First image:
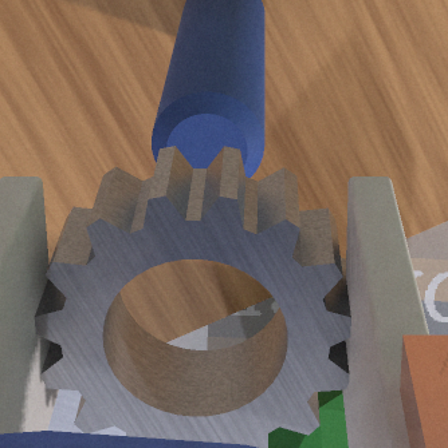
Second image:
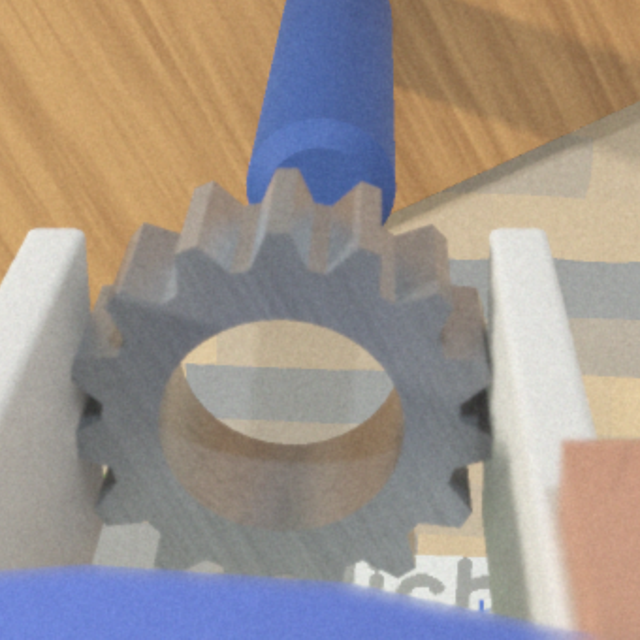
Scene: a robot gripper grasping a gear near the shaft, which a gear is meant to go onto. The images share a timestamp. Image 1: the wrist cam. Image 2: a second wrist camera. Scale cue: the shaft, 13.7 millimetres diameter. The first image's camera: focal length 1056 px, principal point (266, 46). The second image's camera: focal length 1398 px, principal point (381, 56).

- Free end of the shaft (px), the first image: (207, 151)
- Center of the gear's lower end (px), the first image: (201, 279)
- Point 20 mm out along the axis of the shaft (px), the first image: (196, 234)
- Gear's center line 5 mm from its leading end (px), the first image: (198, 308)
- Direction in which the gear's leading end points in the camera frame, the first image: [0.00, -0.33, 0.94]
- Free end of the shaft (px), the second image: (320, 197)
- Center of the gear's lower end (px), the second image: (290, 349)
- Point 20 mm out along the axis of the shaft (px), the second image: (309, 308)
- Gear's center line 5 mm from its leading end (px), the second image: (286, 387)
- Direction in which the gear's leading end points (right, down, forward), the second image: [0.00, -0.33, 0.94]
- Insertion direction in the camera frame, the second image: [0.00, -0.33, 0.94]
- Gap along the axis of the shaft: 27.2 mm
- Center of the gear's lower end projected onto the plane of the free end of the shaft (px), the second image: (309, 189)
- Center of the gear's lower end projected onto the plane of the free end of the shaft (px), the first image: (215, 156)
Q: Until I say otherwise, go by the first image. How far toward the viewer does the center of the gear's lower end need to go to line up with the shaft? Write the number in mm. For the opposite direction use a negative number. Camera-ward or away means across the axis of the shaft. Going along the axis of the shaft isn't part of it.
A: 0.6
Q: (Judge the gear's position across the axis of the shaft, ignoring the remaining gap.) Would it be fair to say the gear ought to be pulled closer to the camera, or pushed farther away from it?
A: pulled
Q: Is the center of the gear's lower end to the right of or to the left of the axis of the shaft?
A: Right
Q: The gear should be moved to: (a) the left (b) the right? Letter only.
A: a
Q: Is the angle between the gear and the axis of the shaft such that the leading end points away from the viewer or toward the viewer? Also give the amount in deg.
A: 0.0°
